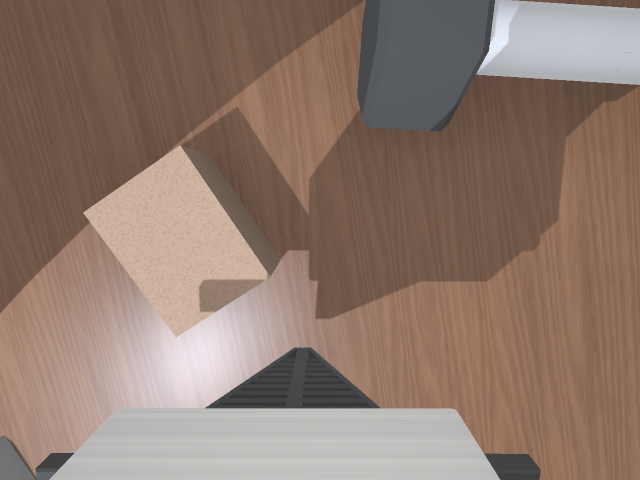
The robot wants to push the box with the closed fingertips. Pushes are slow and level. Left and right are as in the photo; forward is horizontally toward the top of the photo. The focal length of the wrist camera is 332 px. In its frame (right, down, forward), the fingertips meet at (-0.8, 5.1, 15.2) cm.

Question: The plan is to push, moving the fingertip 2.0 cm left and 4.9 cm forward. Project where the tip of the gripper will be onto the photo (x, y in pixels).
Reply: (255, 246)

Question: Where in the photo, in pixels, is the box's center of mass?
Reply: (194, 239)

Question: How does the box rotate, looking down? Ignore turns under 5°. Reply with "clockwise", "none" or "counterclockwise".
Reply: counterclockwise

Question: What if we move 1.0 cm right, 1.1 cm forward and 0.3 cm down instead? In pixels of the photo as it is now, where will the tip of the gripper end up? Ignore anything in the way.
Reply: (323, 326)
